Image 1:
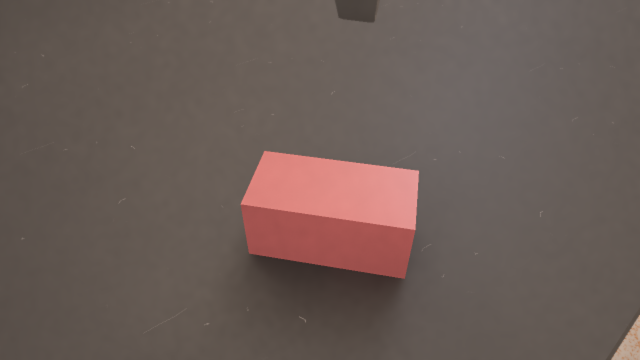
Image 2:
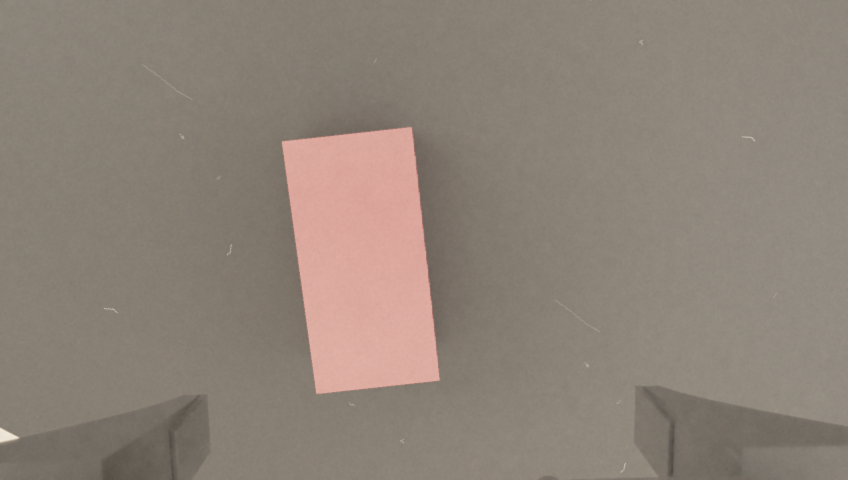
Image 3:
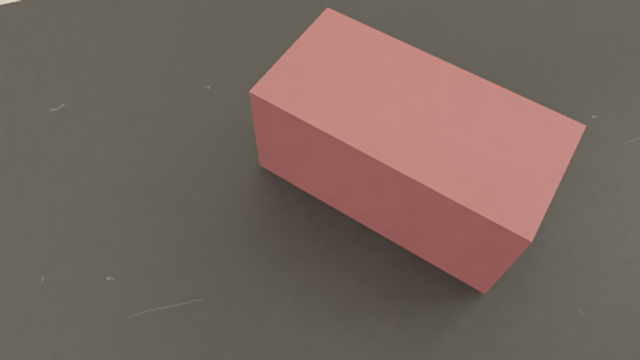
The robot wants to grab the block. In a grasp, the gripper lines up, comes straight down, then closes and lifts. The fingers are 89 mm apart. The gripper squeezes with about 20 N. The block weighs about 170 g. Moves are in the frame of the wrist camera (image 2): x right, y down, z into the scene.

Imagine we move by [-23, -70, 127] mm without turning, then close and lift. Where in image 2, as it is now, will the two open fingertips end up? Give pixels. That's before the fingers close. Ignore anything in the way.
[250, 160] and [476, 156]

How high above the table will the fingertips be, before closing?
19 mm

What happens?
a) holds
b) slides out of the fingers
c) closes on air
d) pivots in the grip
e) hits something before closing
a
